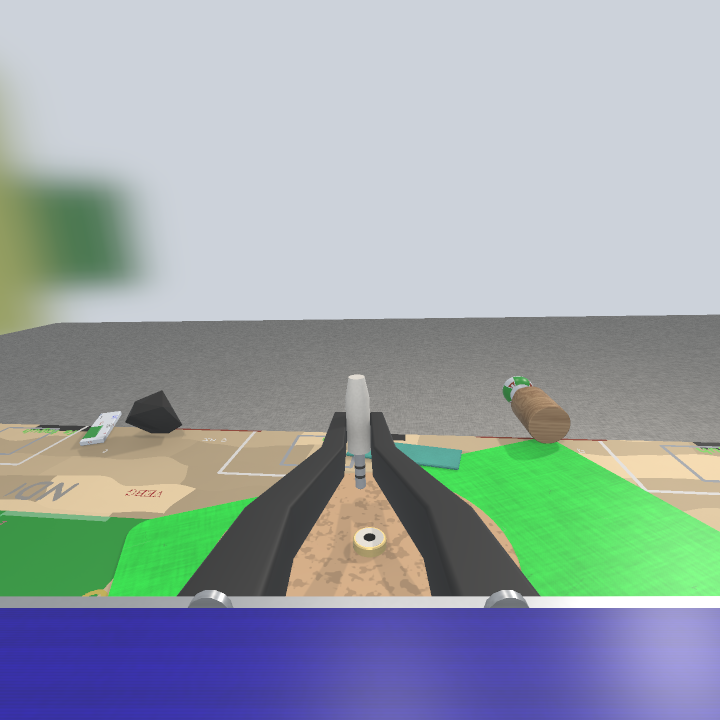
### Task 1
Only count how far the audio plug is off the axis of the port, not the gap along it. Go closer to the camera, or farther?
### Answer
Farther.
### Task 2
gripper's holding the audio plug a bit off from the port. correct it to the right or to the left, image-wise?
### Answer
to the right
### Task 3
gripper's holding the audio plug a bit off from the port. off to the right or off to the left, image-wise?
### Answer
to the left
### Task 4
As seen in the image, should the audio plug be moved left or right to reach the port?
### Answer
Right
